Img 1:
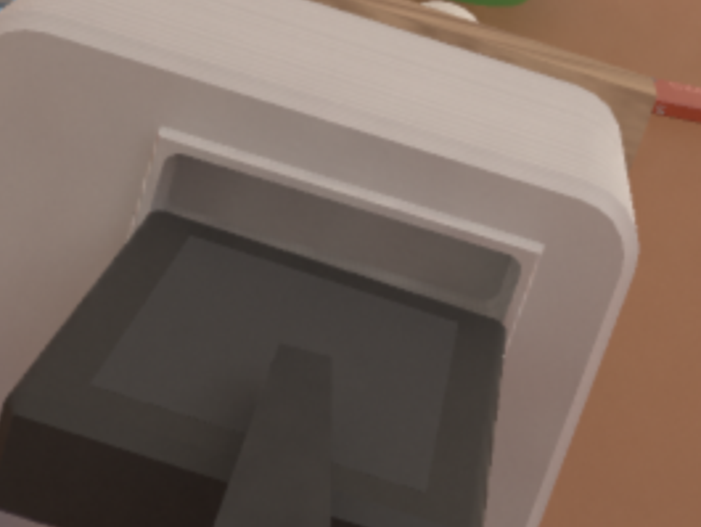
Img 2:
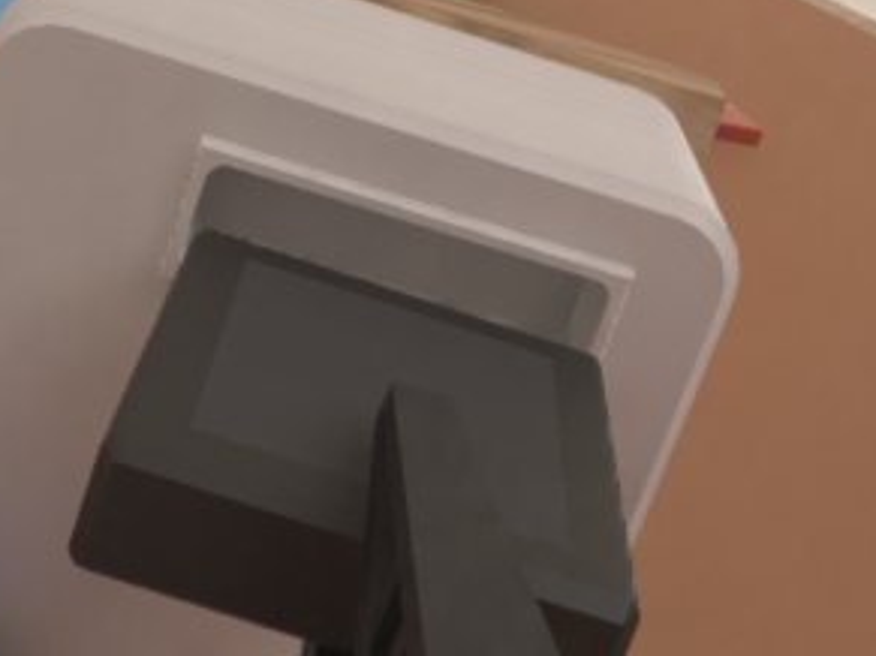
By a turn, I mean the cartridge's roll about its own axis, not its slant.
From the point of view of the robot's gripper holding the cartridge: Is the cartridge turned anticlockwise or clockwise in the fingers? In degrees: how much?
0 degrees
